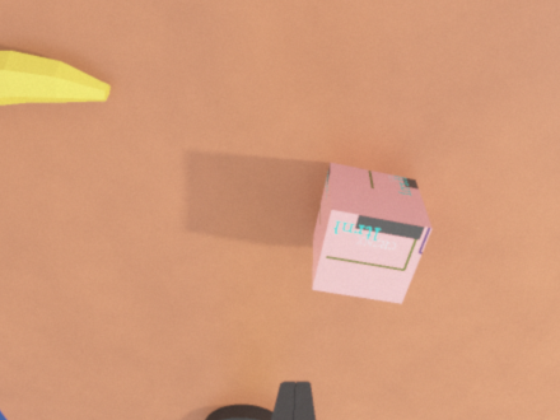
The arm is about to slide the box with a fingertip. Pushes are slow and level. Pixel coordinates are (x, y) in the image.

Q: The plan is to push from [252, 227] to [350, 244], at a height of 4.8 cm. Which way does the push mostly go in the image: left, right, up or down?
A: right

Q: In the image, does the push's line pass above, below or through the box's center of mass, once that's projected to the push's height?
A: Through it

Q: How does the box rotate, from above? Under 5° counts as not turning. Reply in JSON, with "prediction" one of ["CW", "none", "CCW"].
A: {"prediction": "none"}
